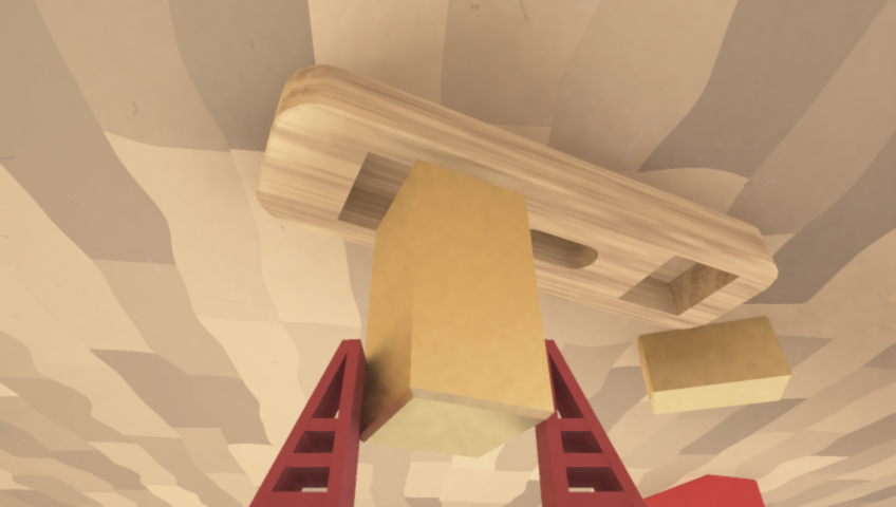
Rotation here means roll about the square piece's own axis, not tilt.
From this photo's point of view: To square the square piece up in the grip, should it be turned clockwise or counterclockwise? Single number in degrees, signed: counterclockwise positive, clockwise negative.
+26
